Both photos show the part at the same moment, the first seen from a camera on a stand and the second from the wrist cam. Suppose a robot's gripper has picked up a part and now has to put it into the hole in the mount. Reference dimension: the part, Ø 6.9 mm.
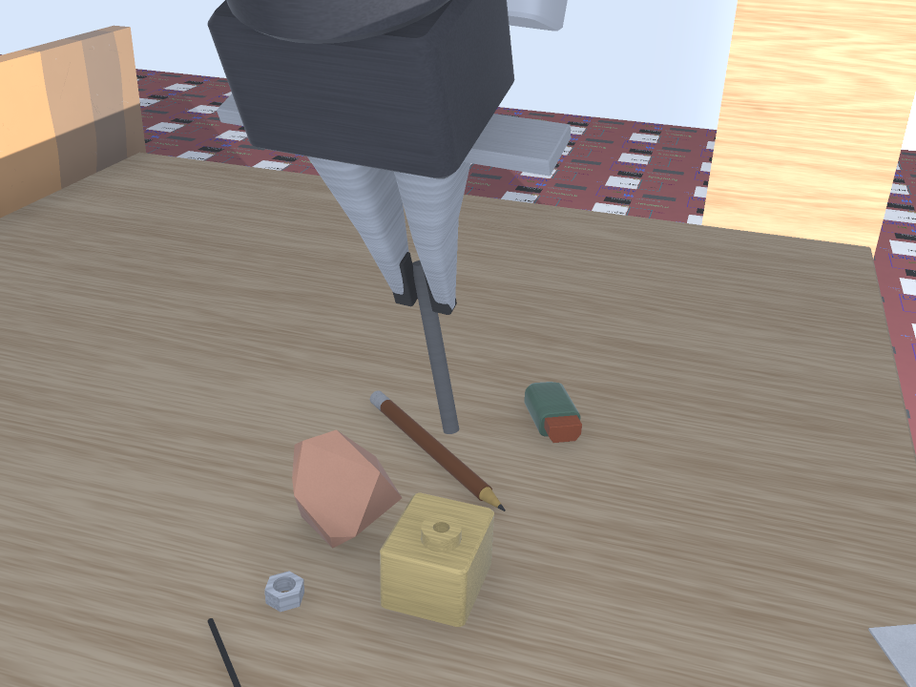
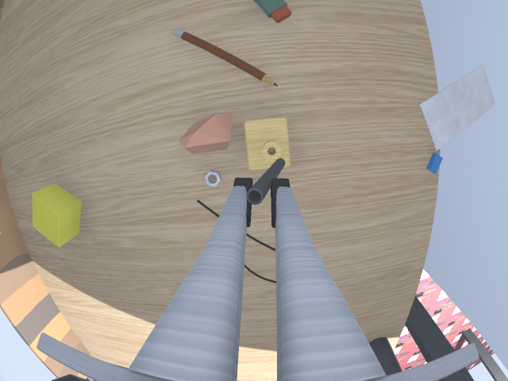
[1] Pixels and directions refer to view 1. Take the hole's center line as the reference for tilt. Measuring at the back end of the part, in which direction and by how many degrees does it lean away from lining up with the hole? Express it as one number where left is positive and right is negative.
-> +11°
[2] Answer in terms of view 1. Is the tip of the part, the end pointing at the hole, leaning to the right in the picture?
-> Yes
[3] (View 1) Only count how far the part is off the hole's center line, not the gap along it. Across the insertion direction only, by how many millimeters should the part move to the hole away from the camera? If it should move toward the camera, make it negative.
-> +2.8 mm
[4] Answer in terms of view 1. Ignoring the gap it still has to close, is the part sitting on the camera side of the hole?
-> Yes
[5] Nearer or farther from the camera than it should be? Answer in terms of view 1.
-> nearer
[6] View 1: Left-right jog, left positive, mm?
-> 3.1 mm
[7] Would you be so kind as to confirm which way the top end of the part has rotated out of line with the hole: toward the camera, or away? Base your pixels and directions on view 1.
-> Away
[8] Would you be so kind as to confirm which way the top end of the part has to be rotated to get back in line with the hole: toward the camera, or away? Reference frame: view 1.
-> Toward
